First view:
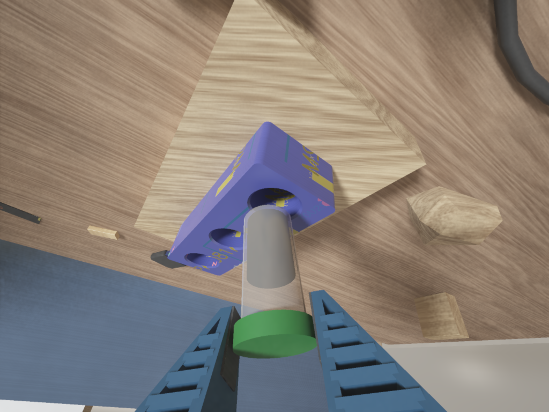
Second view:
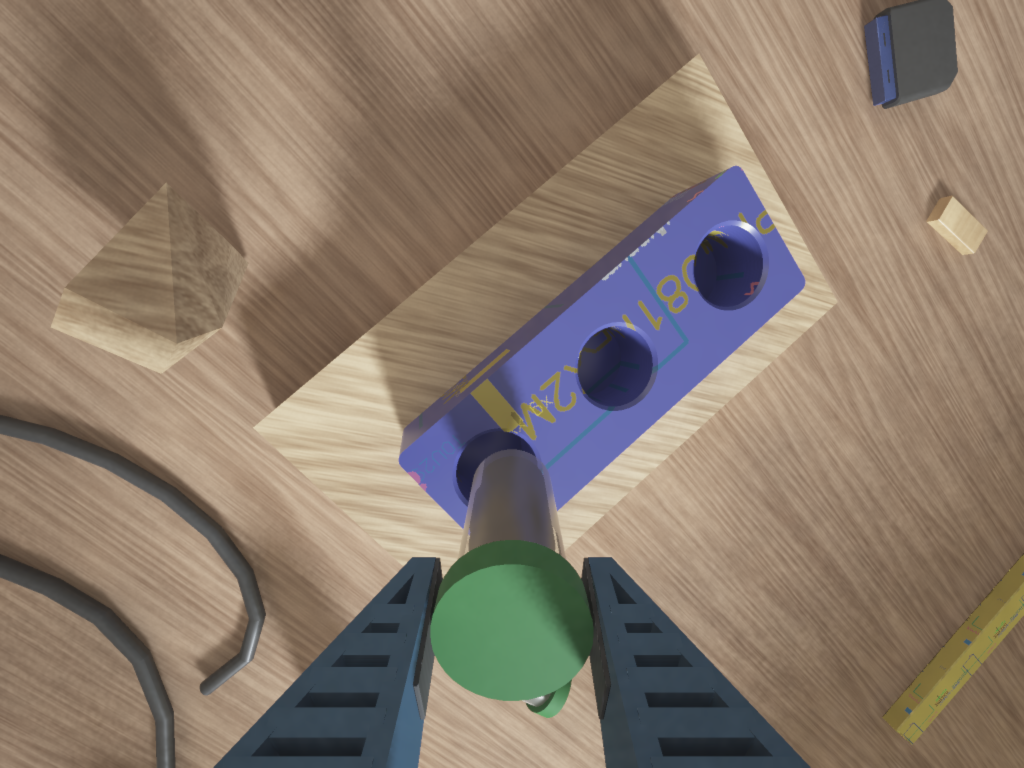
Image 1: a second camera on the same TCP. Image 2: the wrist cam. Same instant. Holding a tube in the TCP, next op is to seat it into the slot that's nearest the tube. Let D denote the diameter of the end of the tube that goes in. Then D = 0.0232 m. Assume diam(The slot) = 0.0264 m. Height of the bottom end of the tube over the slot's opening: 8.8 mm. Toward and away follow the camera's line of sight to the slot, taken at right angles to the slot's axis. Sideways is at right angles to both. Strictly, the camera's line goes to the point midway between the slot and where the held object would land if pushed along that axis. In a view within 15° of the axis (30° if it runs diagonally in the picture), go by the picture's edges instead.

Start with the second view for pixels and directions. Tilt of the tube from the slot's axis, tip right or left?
right
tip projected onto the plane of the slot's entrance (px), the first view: (269, 206)
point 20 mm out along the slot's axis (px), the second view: (511, 498)
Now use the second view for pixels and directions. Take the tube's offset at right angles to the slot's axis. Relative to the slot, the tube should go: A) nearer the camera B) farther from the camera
A
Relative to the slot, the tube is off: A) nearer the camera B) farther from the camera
B
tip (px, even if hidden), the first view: (267, 219)
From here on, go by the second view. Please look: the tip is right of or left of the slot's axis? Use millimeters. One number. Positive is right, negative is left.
+2
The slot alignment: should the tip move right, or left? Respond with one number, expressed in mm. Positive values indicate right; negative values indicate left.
-2
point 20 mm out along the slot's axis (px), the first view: (270, 240)
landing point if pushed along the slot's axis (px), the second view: (506, 474)
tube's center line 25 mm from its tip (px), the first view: (270, 264)
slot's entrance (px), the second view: (498, 472)
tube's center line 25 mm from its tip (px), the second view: (511, 532)
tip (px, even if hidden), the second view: (511, 484)
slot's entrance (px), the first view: (274, 206)
